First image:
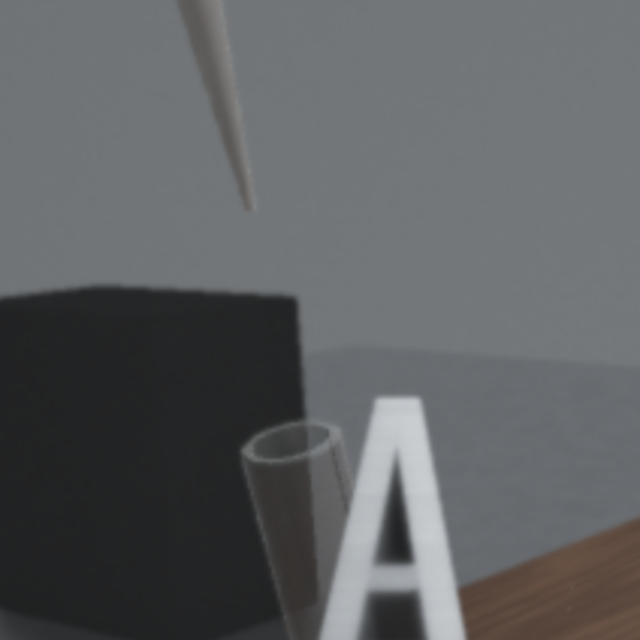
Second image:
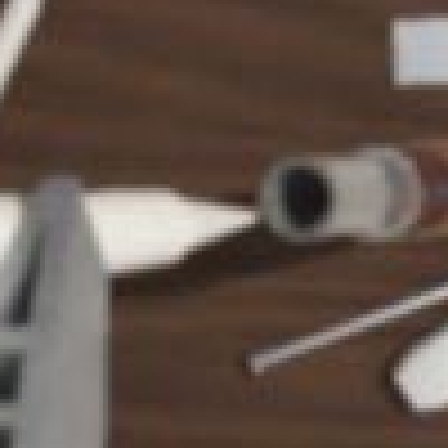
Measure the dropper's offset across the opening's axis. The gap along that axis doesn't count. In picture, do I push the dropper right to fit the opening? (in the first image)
No
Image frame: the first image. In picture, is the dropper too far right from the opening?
Yes
